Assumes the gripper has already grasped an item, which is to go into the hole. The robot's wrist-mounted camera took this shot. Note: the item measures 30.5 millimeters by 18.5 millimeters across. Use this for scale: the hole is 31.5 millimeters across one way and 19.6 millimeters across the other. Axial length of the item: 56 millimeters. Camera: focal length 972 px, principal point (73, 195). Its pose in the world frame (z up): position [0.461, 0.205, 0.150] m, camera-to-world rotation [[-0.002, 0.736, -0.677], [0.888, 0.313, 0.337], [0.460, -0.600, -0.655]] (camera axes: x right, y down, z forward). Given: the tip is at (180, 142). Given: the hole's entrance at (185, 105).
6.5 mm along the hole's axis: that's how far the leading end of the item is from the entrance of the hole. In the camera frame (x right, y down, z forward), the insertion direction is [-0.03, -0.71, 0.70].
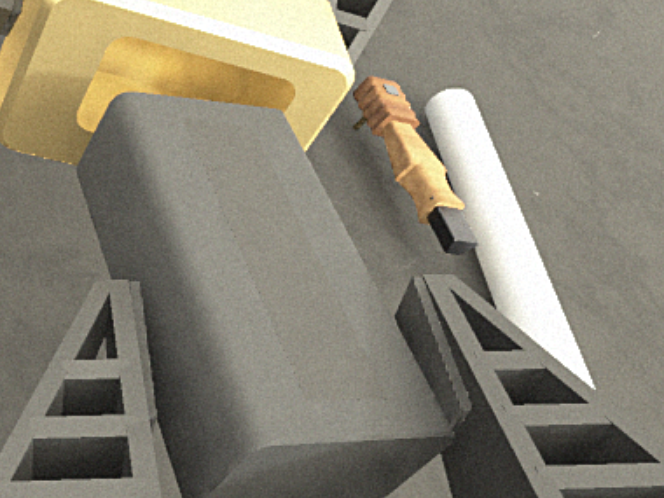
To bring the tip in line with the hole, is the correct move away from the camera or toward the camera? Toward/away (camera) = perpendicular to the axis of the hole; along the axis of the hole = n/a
toward

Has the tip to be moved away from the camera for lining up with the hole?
no

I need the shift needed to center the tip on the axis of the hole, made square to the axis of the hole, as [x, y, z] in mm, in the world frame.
[-0.1, 0.3, 2.2]

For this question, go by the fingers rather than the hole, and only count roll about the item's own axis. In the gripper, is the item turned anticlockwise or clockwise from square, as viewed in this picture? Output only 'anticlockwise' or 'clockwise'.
clockwise

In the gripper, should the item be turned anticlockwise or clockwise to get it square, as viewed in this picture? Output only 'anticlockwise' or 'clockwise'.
anticlockwise

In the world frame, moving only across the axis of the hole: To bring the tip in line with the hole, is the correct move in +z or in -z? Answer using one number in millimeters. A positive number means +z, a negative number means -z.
2.2

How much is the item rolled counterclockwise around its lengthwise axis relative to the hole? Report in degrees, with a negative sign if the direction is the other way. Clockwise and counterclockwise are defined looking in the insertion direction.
-1

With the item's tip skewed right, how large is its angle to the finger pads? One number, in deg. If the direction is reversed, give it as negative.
-11

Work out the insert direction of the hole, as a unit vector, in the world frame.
[-1.00, -0.01, -0.04]

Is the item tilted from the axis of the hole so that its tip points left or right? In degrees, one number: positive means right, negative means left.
-11

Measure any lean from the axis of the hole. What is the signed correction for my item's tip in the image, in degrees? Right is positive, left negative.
11°

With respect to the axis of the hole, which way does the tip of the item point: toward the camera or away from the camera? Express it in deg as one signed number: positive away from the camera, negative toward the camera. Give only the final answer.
-7

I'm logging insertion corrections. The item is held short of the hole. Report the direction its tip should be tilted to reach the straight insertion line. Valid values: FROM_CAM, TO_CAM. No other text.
FROM_CAM
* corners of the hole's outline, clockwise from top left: (114, 31), (303, 84), (246, 170), (70, 126)
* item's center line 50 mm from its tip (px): (303, 431)
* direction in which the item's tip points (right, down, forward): [-0.24, -0.75, 0.62]
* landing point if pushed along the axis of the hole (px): (176, 114)
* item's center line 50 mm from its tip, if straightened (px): (223, 426)

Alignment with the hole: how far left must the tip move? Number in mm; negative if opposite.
-1.6

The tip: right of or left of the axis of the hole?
left

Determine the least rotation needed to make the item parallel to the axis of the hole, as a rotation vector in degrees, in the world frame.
[1, 2, -13]
